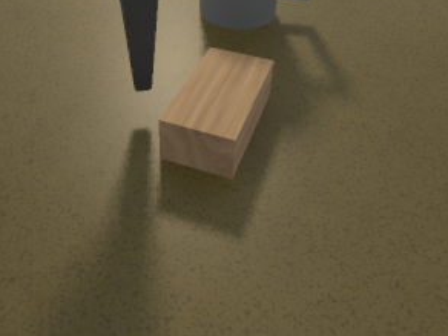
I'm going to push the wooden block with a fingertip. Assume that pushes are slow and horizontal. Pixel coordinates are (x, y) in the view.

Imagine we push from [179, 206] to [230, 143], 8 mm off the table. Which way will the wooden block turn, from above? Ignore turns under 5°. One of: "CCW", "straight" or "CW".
CCW
